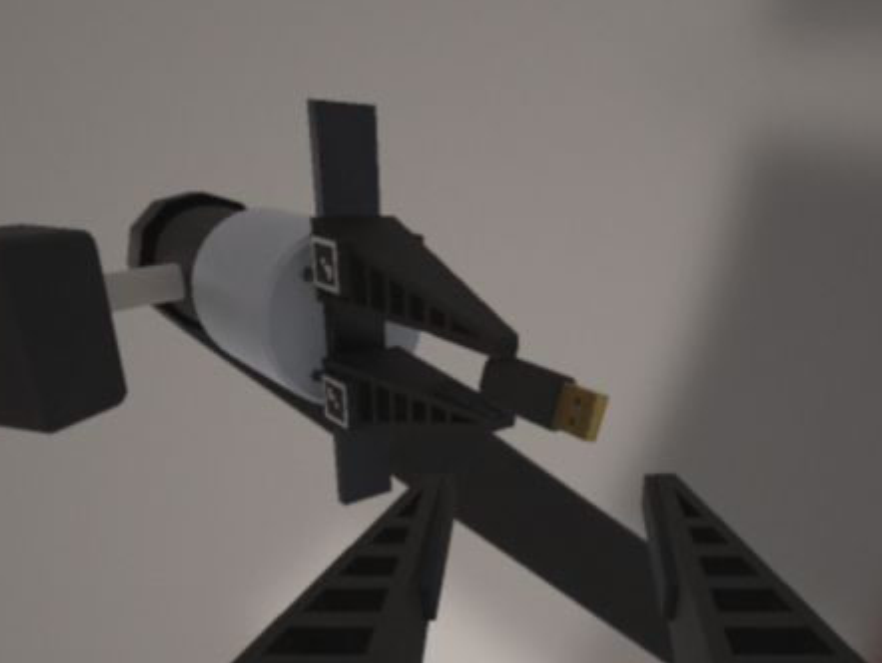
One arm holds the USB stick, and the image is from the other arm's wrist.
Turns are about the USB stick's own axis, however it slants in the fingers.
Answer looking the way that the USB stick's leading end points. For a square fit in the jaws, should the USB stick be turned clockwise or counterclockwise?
Clockwise
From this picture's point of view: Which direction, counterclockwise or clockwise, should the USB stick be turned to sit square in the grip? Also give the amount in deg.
Counterclockwise, 18°
